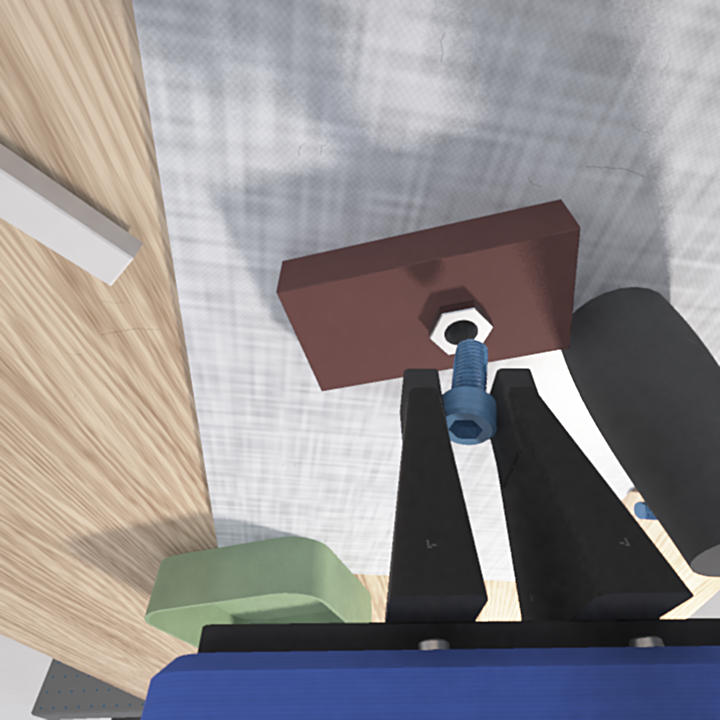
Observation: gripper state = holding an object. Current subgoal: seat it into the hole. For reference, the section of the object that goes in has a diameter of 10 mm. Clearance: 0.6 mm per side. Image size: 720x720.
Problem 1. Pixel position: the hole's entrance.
[461, 333]

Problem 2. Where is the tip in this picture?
[471, 350]

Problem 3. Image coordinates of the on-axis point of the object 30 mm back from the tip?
[465, 427]

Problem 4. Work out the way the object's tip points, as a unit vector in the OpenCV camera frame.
[0.21, -0.69, 0.69]

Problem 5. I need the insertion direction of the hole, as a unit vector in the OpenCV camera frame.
[-0.01, -0.70, 0.71]

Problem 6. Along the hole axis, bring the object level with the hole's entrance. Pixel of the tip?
[466, 329]

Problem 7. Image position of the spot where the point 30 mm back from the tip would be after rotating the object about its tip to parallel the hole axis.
[492, 429]

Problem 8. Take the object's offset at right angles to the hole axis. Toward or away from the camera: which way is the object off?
Toward the camera

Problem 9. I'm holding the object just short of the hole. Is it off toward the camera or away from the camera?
It's off toward the camera.

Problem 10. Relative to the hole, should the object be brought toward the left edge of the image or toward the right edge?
It should be brought toward the left edge.

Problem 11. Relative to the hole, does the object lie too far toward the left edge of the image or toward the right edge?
It lies too far toward the right edge.

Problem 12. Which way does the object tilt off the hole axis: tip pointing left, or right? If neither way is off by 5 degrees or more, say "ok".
right
